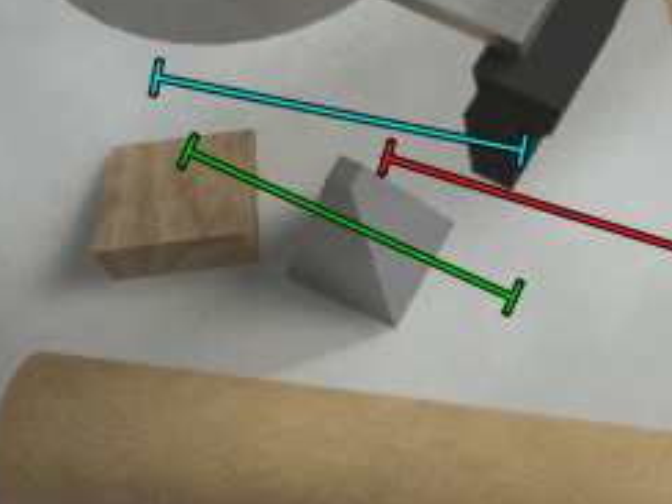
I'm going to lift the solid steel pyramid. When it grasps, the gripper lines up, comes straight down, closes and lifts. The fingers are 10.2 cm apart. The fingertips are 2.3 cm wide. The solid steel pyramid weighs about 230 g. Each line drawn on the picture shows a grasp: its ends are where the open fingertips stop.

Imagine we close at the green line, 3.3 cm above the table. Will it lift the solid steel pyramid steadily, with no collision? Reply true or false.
true
